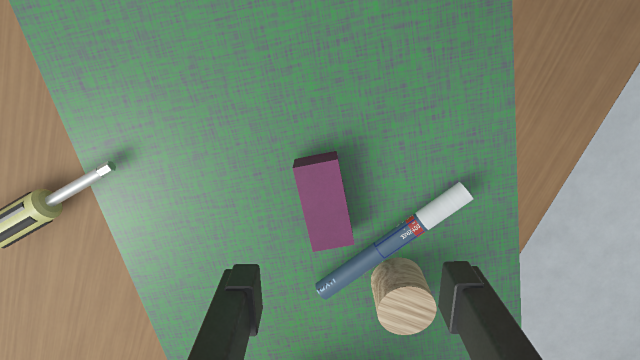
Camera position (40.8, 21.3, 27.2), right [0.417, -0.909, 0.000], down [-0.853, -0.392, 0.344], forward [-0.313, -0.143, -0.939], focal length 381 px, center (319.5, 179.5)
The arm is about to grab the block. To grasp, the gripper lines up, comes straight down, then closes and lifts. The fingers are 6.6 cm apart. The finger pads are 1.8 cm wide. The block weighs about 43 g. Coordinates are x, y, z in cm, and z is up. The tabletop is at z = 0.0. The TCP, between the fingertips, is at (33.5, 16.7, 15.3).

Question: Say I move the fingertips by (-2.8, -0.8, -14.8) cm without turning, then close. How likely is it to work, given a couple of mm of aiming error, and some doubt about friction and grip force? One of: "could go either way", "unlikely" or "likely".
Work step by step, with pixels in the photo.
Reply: Open fingertips: (285, 200) and (372, 199)
Their height above the table: 0.5 cm
Way in: clear.
The fingers overlap it by 1.7 cm from their tips.
Width at the pads: 3.4 cm
Once gripped, the pads press on it about 5° from head-on.
Weight: about 43 g
Center of mass: (324, 201), 0.1 cm horizontally from the middle of where it's gripped
The pads can hold that.
Answer: likely
